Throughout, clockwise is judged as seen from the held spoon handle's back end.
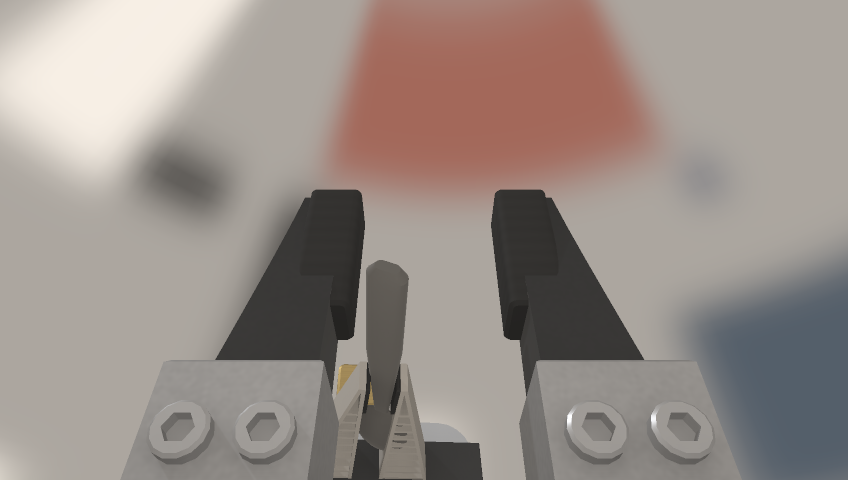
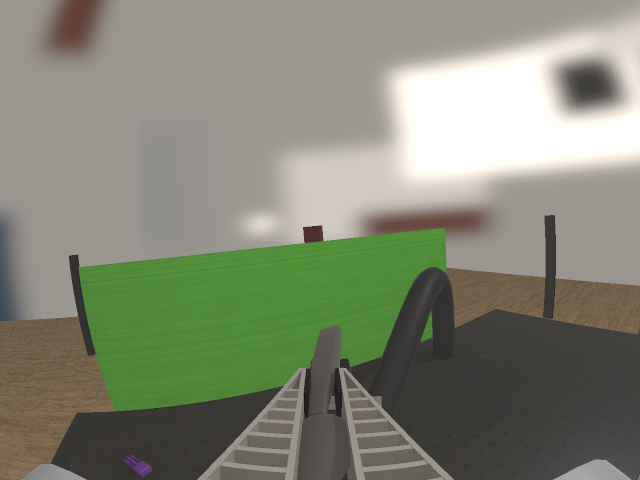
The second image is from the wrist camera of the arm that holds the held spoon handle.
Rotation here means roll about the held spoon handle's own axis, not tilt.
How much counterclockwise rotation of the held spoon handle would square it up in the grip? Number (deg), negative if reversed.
-22
